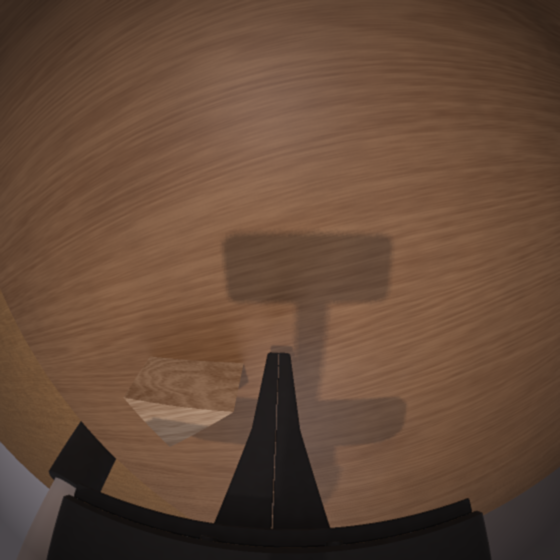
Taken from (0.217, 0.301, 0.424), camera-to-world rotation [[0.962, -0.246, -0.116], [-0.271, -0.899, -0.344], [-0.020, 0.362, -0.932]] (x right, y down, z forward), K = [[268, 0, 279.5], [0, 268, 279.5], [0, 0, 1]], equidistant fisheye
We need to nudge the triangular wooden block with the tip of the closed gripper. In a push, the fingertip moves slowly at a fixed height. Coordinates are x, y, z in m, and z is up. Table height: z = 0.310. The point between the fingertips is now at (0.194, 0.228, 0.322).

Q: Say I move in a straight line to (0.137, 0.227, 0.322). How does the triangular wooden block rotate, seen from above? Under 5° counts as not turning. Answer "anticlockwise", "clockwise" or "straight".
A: straight
